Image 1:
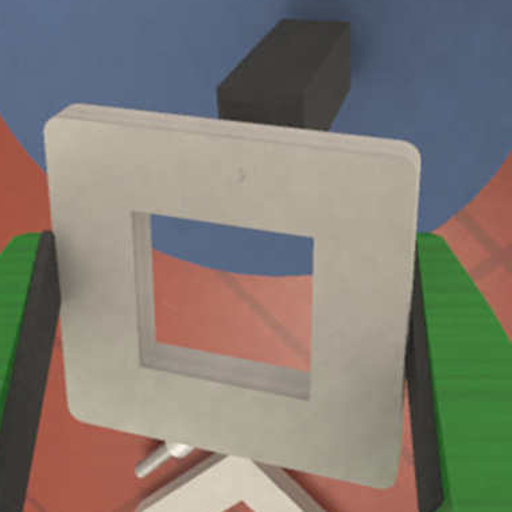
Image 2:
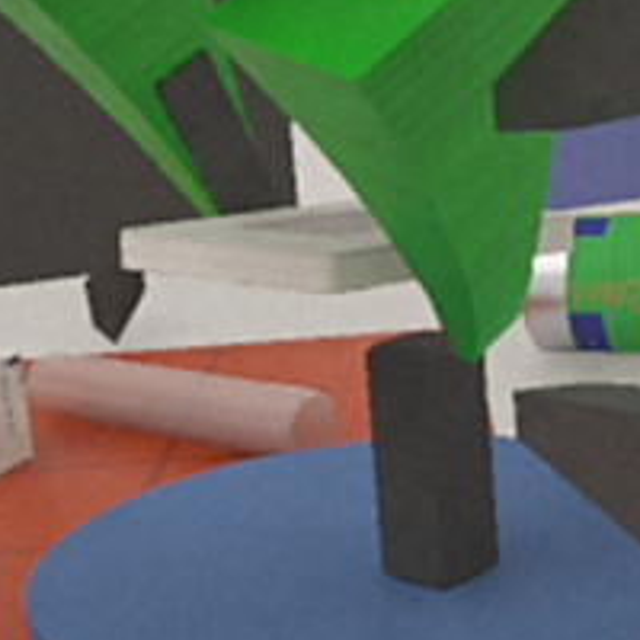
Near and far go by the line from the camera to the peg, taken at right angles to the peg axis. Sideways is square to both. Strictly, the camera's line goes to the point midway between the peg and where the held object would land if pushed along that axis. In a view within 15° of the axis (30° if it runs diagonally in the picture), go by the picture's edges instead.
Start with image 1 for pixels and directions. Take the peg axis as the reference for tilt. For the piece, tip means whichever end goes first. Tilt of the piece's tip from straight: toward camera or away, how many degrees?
Away, 2°
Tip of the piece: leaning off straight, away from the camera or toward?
Away
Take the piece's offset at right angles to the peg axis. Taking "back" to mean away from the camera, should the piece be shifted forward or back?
forward
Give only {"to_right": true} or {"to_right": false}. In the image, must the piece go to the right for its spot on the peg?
{"to_right": false}
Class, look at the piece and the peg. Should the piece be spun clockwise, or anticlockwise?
anticlockwise
